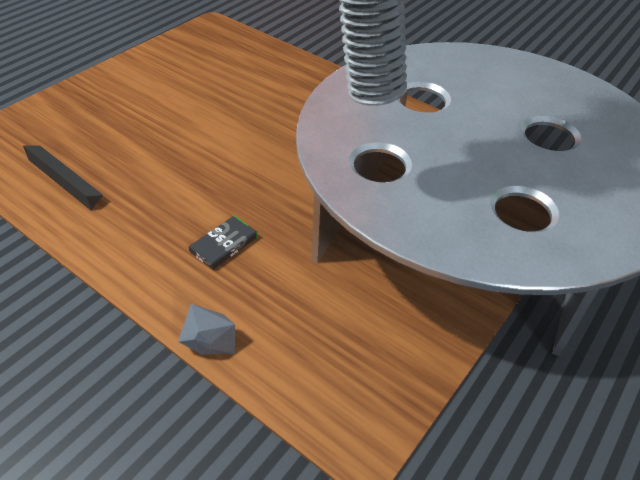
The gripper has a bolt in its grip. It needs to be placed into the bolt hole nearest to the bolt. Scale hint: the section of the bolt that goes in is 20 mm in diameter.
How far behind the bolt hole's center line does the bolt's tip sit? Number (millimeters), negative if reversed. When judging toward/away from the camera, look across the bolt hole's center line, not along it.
-16.2
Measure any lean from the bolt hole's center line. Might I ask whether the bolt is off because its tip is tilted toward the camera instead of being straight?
Yes
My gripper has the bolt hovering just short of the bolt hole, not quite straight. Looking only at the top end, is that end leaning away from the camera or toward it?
Away from the camera.
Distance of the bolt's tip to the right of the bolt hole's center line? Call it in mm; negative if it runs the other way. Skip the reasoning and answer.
-4.3
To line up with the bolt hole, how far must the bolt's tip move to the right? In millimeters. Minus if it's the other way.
4.3
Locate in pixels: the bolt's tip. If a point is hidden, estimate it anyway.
(377,92)
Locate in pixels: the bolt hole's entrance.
(380,161)
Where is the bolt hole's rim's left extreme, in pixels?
(354,158)
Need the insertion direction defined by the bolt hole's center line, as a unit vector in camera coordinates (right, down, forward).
[-0.04, 0.69, 0.72]
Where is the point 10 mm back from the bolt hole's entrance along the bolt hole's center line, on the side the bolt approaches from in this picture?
(383,141)
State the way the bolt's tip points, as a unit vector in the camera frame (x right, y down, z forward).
[0.12, 0.75, 0.65]
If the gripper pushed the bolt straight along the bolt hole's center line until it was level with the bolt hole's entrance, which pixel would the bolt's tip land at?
(366,186)
